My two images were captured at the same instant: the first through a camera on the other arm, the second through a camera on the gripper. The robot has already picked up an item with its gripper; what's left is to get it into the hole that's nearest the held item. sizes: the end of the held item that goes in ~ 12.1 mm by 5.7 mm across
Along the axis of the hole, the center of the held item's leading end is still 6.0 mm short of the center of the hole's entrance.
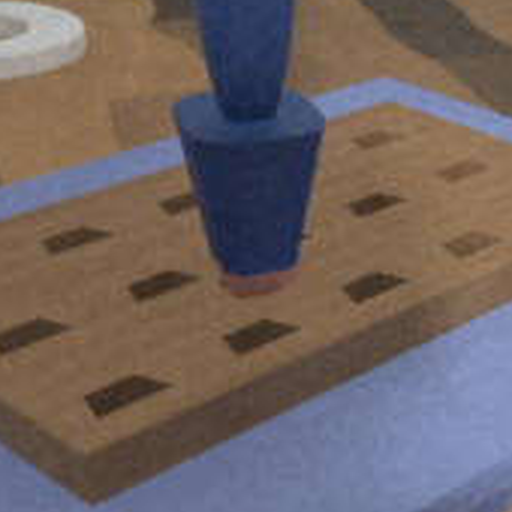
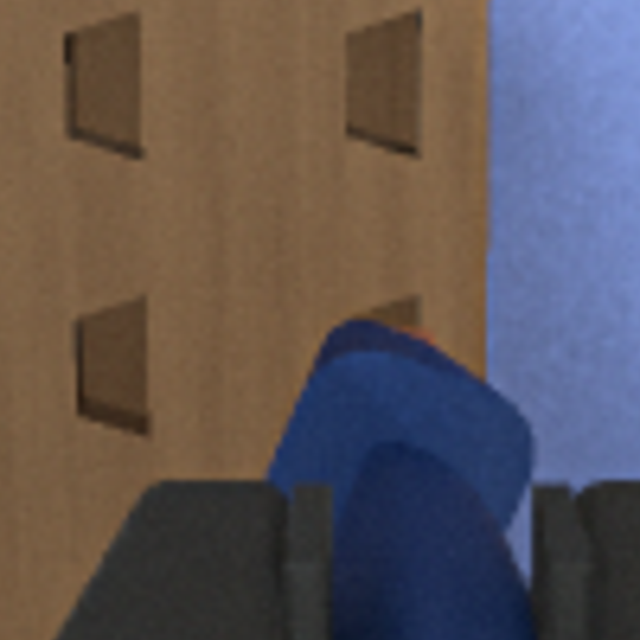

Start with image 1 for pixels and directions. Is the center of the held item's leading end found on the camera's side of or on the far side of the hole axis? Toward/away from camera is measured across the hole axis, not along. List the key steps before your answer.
Image 1: leading end at (255, 292), hole at (256, 335)
Image 2: leading end at (367, 370), hole at (383, 365)
Let g be the gap along the axis, d the offset away from image 1's camera, and s the offset to the right in image 1
s ≈ 0.0 mm
In image 1 it looks 6.2 mm out along the axis: 0.88 g + 0.47 d = 6.2
In image 2 it looks 0.3 mm out along the axis: 0.29 g - 0.71 d - 0.65 s = 0.3
Solving: g = 6.0 mm, d = 2.0 mm
Answer: far side
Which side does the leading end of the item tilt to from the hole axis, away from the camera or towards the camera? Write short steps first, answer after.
Leading end at (255, 292)
30 mm back along its center line: (247, 88)
If it were straight, that would be at (246, 84)
The difference has a component of 3.6 px towards the camera
At about 2.42 px/mm, that's 3.6 / 2.42 = 1.5 mm
Its rear end leans asin(1.5 / 30) = 3° that way, so its leading end points away from the camera
Answer: away
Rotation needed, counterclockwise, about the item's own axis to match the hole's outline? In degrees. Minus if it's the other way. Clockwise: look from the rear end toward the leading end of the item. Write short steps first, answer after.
Across its leading end, its midline runs from (236, 295) to (273, 288)
Matched to the hole, that would run from (240, 298) to (269, 285)
So it's rolled about 23° clockwise
Answer: 23
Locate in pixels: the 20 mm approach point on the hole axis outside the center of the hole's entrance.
(251, 206)
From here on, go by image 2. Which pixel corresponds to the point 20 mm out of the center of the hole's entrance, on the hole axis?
(392, 440)
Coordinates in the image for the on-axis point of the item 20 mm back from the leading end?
(386, 456)
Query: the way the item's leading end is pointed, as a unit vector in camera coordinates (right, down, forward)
[-0.07, -0.25, 0.97]
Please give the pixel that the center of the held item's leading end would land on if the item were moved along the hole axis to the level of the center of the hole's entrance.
(365, 350)
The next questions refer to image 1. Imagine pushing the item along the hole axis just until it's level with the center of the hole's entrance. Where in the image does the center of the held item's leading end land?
(256, 328)
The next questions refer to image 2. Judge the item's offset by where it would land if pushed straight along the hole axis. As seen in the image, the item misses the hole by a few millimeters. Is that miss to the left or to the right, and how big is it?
To the left, 1.4 mm
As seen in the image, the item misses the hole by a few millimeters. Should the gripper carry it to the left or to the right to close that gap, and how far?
To the right, 1.4 mm
